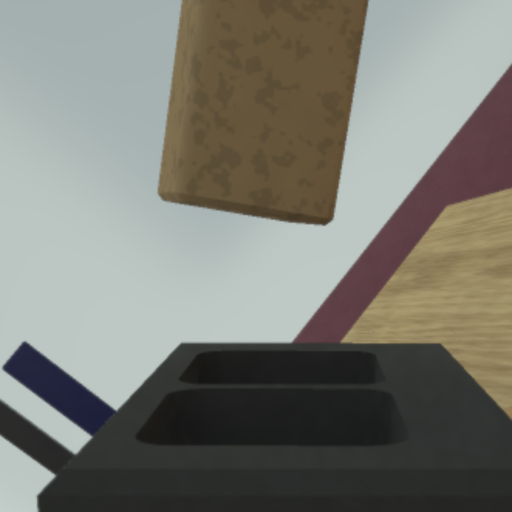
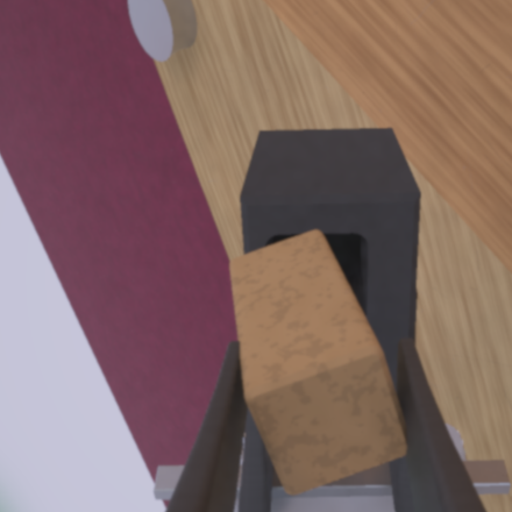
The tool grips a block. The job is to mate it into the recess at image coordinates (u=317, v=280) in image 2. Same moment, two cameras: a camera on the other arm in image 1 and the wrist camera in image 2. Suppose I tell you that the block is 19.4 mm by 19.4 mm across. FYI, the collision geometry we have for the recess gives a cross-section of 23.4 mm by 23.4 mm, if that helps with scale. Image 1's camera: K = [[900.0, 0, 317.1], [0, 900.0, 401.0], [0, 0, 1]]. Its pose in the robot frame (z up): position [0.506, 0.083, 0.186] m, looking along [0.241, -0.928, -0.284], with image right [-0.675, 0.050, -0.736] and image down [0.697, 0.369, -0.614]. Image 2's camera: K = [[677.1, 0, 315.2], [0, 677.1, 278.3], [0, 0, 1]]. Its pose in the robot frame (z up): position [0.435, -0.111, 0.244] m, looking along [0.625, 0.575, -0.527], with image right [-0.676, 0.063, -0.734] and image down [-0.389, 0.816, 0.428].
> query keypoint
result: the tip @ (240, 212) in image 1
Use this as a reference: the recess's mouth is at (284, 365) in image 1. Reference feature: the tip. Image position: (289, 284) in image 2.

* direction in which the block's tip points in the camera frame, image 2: [-0.16, -0.39, 0.91]
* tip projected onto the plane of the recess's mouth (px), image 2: (291, 249)

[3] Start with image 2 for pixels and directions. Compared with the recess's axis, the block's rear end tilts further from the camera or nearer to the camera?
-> nearer

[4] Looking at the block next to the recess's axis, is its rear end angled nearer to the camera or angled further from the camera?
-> nearer

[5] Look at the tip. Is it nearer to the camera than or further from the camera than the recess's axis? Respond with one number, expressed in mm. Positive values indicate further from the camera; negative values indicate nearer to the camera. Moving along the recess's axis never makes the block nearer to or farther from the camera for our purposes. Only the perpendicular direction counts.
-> -7.7

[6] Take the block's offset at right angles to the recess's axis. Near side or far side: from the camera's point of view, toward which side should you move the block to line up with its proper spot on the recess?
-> Far side
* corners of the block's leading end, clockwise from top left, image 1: (162, 200), (181, 200), (326, 225), (289, 222)

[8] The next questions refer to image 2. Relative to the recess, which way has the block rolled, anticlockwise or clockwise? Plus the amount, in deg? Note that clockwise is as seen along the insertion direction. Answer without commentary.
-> 16° anticlockwise
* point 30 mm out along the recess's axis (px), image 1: (282, 108)
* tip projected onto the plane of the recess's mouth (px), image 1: (242, 355)
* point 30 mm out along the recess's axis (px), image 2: (318, 349)

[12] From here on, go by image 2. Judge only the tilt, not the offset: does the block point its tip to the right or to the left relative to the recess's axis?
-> left

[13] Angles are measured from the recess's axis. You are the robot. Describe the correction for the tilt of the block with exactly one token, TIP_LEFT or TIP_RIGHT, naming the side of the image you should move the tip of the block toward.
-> TIP_RIGHT

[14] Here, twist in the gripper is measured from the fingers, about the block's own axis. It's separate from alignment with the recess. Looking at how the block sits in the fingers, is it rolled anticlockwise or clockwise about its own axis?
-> anticlockwise
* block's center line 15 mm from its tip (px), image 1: (258, 90)
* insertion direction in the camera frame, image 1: [0.00, 0.98, 0.21]
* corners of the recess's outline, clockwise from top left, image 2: (264, 234), (368, 232), (367, 323), (269, 325)

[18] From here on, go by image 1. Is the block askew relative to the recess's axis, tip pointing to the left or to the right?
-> left

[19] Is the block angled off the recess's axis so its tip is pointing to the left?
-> yes
